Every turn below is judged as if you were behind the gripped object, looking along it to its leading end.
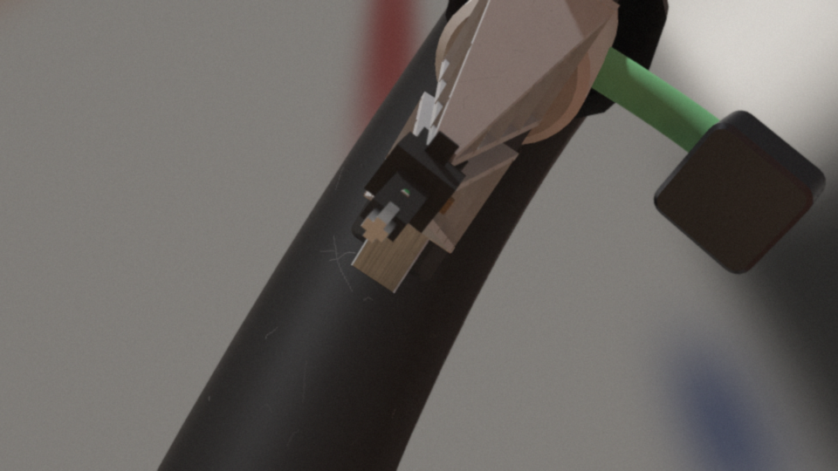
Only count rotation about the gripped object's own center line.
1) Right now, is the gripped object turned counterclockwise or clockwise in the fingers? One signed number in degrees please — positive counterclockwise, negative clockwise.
5

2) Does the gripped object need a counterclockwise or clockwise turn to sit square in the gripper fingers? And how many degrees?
Clockwise, 5 deg
